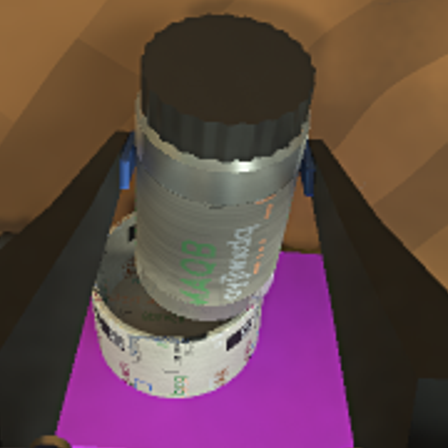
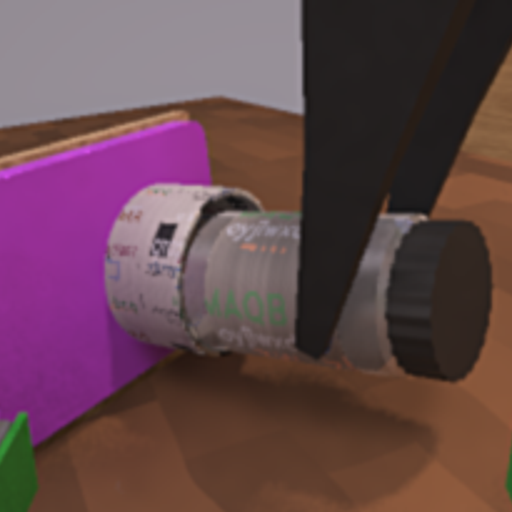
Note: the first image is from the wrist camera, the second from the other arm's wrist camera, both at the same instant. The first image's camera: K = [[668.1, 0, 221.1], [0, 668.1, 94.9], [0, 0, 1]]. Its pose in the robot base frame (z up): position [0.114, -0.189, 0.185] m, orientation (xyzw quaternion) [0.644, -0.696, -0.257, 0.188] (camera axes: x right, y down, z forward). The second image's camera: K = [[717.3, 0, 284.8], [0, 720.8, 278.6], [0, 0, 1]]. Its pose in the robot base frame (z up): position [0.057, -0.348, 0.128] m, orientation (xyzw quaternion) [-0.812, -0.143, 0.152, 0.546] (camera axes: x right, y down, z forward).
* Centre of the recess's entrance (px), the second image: (231, 273)
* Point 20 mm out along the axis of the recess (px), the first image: (177, 223)
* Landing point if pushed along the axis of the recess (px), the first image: (205, 270)

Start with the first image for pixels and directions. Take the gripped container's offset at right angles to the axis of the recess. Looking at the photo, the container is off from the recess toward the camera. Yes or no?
Yes

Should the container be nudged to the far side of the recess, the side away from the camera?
Yes
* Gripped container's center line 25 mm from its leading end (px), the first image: (211, 211)
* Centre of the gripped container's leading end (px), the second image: (226, 280)
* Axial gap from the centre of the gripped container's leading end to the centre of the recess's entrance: 0.0047 m
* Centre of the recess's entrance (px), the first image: (178, 264)
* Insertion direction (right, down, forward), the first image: [-0.03, 0.80, 0.60]
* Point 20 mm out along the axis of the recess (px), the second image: (281, 280)
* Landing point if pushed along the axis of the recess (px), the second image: (215, 278)

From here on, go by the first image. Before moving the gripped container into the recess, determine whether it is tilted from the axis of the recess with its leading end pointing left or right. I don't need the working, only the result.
Left

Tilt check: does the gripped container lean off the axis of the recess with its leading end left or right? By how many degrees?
3 deg left

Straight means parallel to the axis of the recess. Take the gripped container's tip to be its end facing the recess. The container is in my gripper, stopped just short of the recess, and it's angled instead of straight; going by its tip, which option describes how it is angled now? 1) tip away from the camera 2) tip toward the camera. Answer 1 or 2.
1

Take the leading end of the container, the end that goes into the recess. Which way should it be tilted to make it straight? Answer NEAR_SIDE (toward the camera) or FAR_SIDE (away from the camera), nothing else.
NEAR_SIDE
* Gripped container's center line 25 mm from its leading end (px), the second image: (289, 286)
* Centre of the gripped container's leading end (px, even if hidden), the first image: (205, 260)

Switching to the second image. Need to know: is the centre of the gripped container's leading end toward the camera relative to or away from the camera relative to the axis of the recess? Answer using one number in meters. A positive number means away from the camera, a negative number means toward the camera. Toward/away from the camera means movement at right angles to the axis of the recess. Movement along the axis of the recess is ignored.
-0.0088

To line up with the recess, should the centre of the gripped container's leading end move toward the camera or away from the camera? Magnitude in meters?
0.0088 m away
